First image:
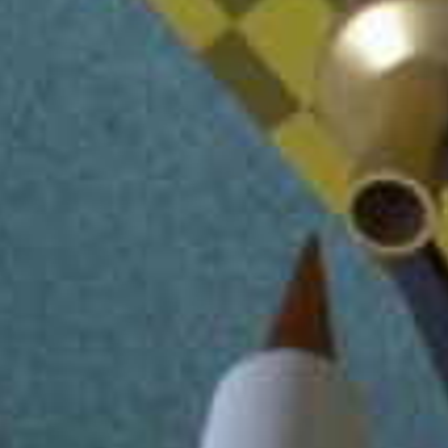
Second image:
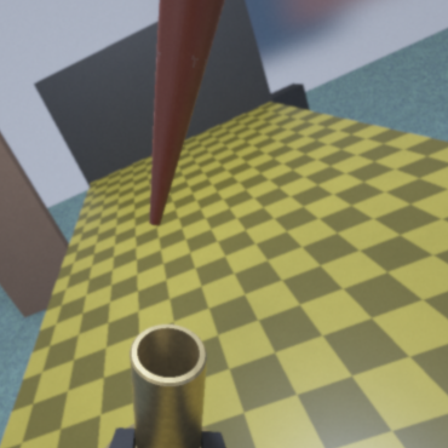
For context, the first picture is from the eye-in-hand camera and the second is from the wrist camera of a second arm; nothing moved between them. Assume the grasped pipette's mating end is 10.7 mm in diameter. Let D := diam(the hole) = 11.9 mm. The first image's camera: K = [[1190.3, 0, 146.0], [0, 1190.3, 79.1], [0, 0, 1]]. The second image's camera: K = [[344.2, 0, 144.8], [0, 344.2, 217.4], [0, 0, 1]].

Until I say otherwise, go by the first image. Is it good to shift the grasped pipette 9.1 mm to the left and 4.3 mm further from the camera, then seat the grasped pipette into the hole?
No. That move goes the wrong way. Tilt the grasped pipette's rear end 6° to the left and 7° further from the camera, pivoting on its tip. Shift the grasped pipette 9.1 mm to the right and 4.3 mm further from the camera. Then guide it straight in.
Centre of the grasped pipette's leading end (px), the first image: [312, 240]
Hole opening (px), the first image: [388, 213]
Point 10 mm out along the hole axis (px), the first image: [380, 245]
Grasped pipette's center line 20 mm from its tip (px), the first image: [305, 307]
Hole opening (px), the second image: [168, 350]
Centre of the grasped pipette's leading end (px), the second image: [154, 223]
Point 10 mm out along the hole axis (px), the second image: [168, 309]
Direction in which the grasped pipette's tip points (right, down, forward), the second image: [-0.13, 0.88, 0.46]
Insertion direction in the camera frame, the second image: [0.03, 0.89, 0.45]
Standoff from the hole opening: 22.0 mm
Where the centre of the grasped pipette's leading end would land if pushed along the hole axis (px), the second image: [156, 314]
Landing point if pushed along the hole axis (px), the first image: [339, 171]
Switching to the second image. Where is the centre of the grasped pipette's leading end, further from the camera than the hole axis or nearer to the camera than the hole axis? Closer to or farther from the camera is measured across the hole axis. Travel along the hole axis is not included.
Further
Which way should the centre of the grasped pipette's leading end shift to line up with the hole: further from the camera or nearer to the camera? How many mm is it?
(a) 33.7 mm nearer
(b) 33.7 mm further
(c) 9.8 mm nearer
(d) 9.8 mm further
c
